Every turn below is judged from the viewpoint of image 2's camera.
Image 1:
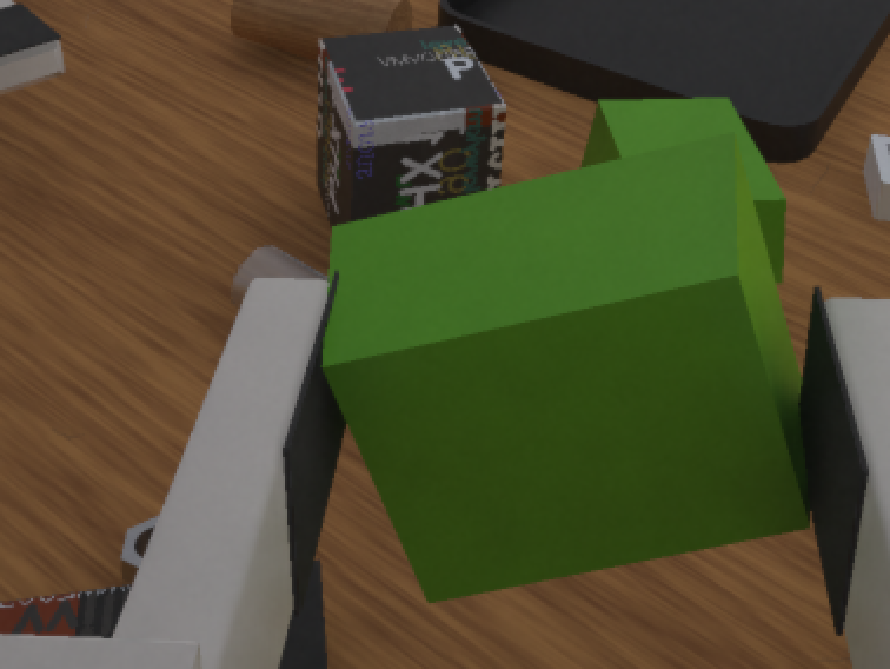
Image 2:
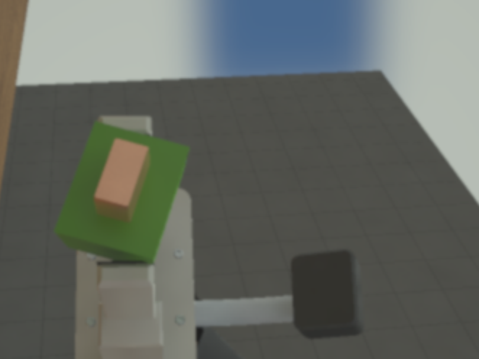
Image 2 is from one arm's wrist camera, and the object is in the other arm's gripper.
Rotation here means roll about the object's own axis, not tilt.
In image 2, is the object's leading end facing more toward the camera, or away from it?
toward
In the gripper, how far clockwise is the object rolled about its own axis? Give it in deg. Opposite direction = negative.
+17.8
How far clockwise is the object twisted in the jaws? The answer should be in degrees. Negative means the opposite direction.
+17.8
